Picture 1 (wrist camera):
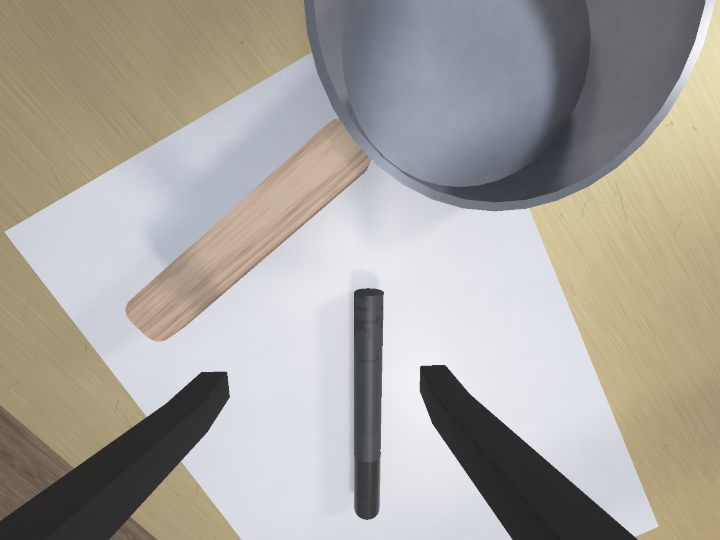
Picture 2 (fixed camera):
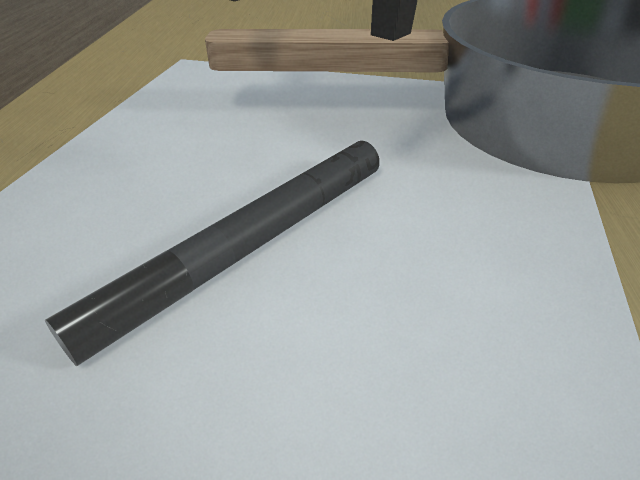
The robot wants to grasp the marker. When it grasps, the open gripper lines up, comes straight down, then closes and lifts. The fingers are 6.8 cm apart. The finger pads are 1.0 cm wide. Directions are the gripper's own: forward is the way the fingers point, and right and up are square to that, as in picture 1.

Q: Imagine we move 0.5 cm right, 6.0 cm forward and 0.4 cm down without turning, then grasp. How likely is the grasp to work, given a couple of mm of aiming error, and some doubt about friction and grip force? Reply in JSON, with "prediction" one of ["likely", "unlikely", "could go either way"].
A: {"prediction": "could go either way"}
